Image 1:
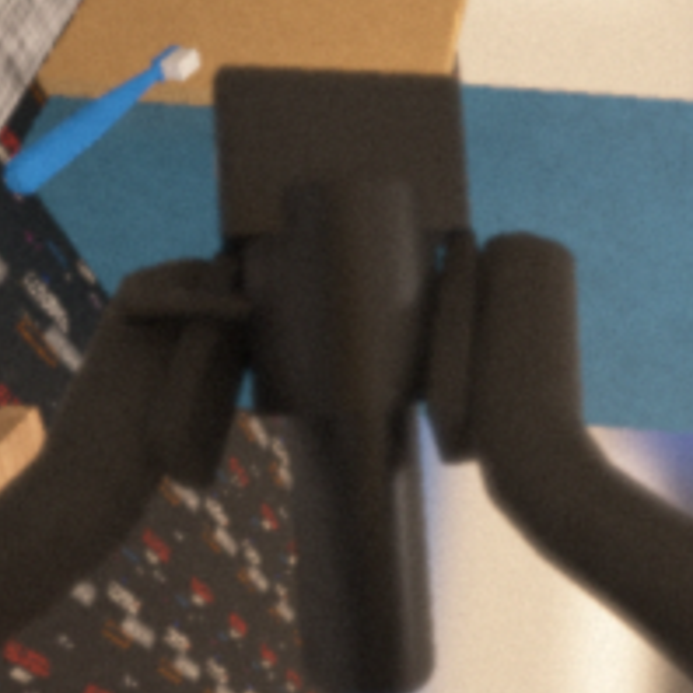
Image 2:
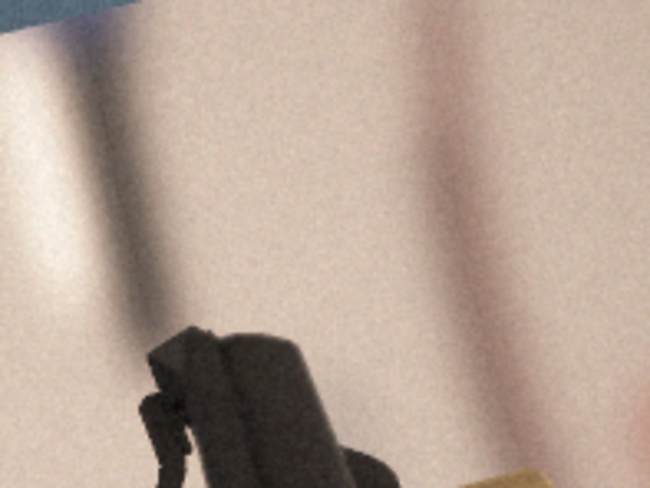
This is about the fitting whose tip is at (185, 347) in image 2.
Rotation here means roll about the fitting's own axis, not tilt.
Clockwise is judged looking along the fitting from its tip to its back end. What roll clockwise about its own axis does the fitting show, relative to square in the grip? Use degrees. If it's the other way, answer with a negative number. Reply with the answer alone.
-22
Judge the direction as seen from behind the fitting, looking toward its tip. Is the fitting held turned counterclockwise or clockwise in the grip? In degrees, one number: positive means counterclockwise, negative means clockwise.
-22
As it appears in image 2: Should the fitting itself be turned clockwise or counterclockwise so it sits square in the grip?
clockwise
